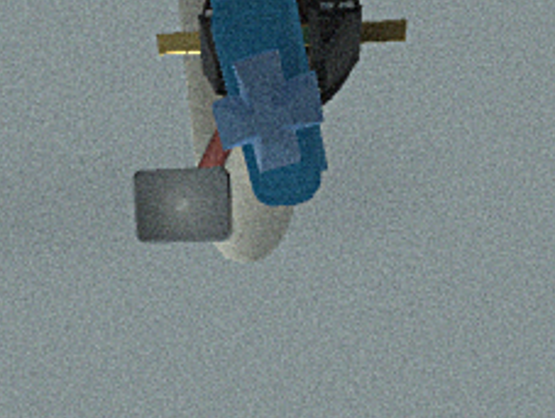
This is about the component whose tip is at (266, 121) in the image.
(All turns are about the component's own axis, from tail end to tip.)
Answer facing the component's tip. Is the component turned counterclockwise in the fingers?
yes
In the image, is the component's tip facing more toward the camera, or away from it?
toward
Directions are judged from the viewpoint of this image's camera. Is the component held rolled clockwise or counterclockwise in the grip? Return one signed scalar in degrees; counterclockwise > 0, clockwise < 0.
13
